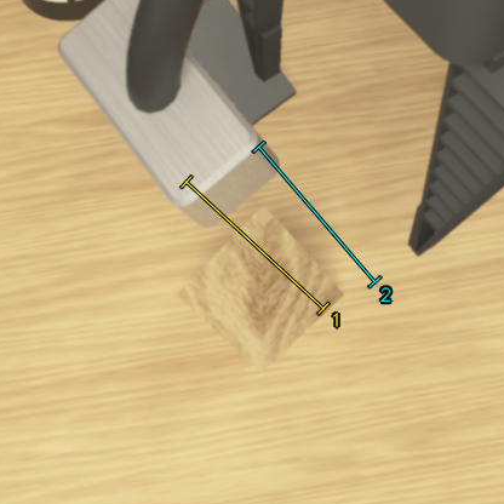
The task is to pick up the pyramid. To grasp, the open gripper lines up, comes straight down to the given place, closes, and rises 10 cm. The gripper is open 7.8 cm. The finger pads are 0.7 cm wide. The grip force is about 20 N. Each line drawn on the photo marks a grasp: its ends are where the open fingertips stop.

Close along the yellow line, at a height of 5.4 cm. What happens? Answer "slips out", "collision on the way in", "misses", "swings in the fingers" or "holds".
holds
